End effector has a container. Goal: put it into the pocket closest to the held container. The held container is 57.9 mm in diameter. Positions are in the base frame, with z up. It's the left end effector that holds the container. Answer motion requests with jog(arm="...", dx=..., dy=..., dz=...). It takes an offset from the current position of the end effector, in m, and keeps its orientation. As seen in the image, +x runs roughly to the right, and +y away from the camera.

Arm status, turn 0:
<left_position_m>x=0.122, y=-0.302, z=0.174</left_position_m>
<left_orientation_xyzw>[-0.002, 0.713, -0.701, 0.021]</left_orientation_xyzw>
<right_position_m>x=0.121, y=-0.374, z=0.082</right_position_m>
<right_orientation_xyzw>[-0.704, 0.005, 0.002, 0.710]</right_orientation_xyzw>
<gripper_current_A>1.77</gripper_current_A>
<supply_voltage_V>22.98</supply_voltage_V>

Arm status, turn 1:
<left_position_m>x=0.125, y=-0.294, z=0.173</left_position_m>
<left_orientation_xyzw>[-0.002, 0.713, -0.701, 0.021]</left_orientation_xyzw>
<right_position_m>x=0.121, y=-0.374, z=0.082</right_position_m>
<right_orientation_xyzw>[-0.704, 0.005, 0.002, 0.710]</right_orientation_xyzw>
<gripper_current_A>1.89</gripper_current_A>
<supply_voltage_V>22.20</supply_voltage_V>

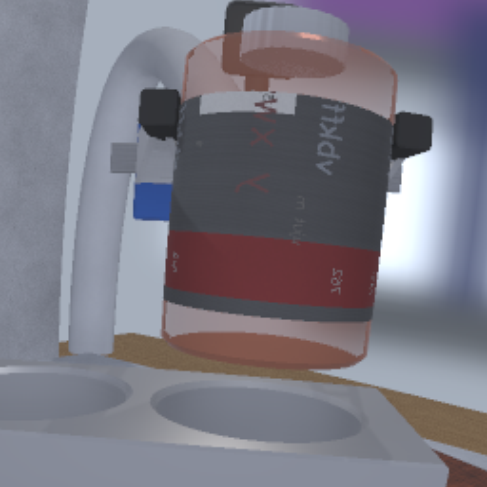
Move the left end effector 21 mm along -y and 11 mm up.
jog(arm="left", dx=0.000, dy=-0.021, dz=0.011)
